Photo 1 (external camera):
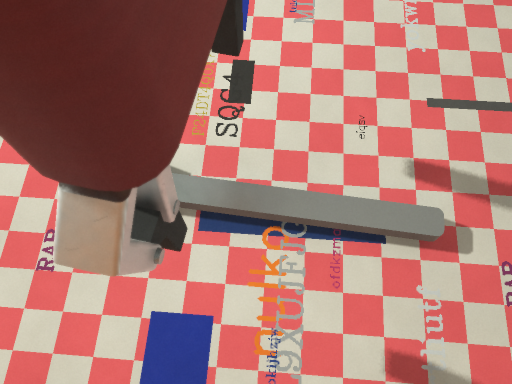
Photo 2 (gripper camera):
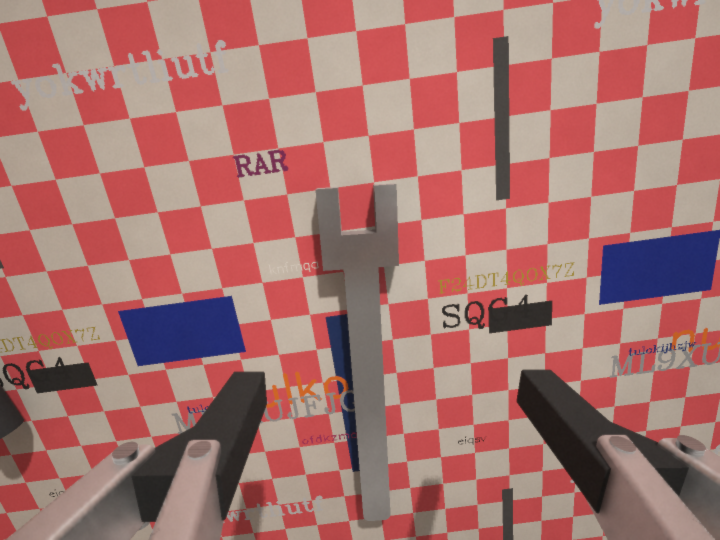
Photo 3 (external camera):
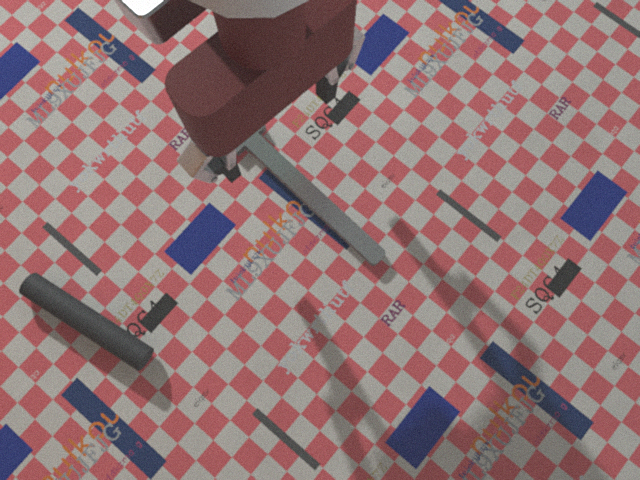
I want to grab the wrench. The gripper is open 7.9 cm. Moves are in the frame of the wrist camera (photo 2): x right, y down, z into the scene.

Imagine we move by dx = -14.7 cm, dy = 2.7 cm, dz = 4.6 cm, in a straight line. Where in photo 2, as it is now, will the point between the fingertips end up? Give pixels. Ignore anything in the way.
(53, 411)

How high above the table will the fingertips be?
1.1 cm

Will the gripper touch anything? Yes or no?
Yes
